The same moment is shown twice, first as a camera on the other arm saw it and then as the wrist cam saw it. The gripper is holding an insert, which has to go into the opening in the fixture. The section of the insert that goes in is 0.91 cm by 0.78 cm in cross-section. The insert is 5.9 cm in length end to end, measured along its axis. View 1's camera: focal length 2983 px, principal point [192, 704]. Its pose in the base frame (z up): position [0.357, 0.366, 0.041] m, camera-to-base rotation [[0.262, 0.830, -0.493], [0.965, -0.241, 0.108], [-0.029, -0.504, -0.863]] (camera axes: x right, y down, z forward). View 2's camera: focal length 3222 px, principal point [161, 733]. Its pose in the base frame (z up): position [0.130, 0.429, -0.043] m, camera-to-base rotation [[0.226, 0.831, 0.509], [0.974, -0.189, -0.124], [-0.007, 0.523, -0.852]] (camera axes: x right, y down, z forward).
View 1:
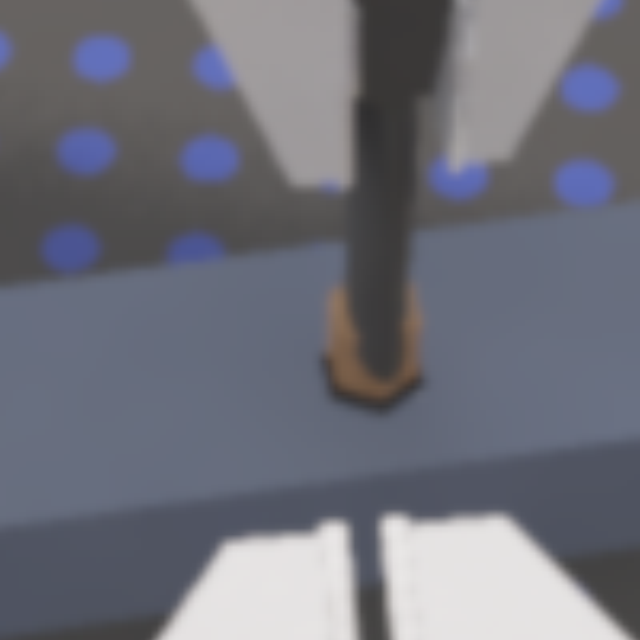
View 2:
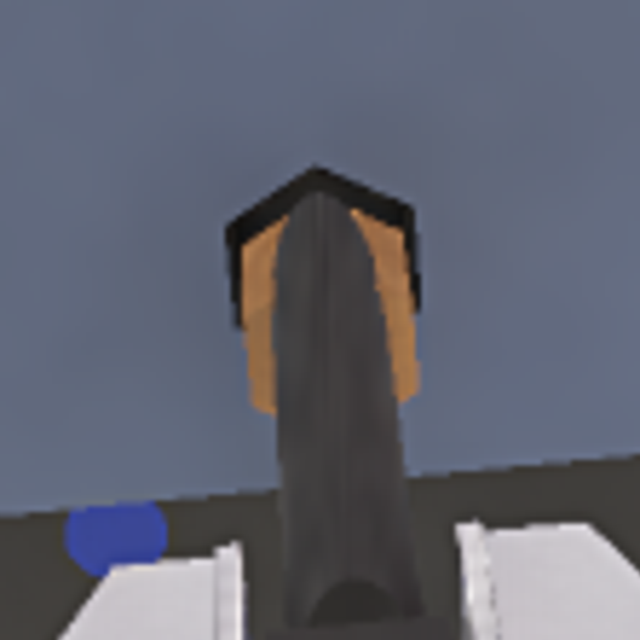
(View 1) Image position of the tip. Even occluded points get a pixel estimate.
[373, 362]
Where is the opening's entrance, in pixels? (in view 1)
[372, 371]
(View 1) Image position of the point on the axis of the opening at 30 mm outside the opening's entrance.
[380, 164]
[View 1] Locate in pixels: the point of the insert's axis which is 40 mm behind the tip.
[384, 75]
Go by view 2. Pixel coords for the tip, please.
[324, 279]
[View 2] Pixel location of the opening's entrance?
[323, 267]
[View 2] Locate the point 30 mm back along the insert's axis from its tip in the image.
[351, 577]
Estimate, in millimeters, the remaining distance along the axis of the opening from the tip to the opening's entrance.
1.4 mm
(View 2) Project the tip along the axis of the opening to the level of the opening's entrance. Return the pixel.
[323, 267]
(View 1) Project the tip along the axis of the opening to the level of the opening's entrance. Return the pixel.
[372, 371]
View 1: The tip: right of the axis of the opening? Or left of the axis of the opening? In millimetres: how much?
0.0 mm
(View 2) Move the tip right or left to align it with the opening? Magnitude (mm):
0.0 mm
